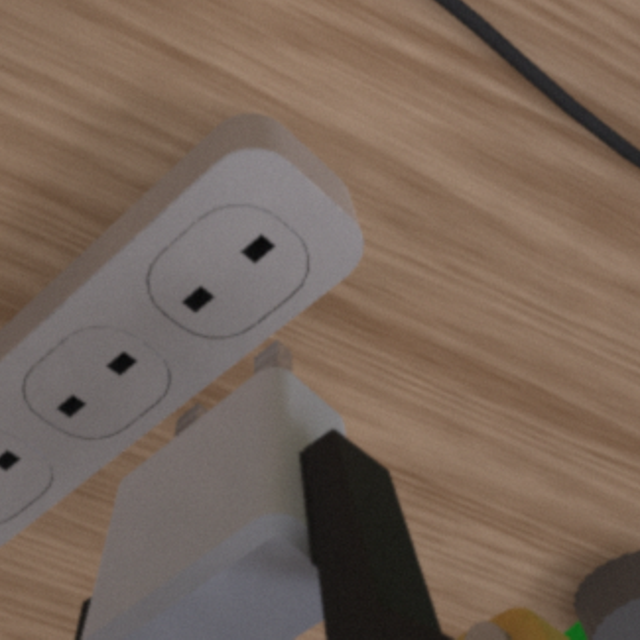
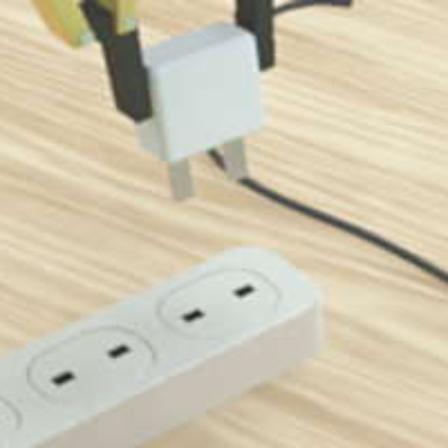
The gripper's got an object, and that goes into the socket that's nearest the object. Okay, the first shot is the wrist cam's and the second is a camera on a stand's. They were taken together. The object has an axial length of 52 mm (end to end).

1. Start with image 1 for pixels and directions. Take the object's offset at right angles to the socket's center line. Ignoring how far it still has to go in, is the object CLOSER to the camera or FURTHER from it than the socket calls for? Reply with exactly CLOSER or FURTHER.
CLOSER

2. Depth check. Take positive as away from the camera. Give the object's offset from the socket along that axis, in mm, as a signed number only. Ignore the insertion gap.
-4.7

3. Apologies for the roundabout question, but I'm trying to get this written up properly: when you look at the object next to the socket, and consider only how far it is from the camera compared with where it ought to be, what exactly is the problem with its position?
It's too close to the camera

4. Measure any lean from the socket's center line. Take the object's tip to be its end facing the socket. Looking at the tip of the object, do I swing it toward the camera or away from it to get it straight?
Toward

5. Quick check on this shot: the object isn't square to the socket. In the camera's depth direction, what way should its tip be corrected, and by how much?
Toward the camera, 5°

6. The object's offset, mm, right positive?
1.1 mm

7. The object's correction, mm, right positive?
-1.1 mm

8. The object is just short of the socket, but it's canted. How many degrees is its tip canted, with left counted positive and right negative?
-3°
